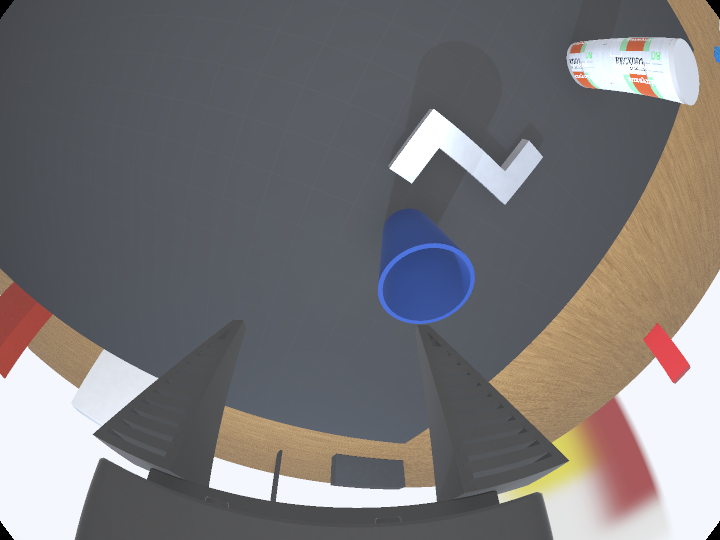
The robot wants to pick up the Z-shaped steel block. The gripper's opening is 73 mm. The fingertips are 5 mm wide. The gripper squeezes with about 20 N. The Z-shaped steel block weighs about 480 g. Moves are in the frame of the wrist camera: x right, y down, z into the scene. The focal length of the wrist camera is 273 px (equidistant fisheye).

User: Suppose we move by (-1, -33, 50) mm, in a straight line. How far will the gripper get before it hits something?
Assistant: All the way

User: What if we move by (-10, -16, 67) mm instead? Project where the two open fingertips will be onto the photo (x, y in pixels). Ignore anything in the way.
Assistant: (270, 280) and (380, 282)

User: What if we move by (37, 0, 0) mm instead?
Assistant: (329, 328) and (495, 325)

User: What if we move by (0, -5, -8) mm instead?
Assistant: (237, 315) and (420, 320)

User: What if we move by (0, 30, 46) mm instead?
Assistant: (278, 358) and (399, 361)
